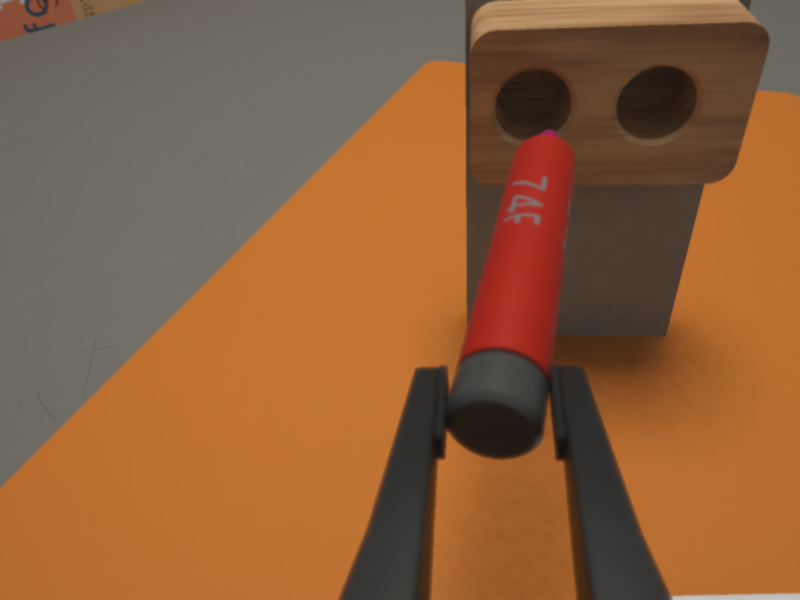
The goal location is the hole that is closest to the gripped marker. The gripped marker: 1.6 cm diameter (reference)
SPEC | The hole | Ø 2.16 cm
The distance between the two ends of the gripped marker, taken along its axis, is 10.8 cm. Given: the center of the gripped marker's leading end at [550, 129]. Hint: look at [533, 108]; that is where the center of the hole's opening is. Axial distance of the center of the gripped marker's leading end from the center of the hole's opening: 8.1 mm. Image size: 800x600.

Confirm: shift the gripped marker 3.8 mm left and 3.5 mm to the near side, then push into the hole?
No. Tilt the gripped marker's tail end 9° right and 2° to the far side, pivoting on its leading end. Then make that move, and slide it straight in.
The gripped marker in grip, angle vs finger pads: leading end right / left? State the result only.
Right
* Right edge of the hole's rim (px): [572, 100]
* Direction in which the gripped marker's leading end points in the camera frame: [0.25, -0.63, 0.74]
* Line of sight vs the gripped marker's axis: 26°
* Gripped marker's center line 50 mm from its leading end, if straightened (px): [567, 232]
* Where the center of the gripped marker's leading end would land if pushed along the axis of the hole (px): [548, 117]
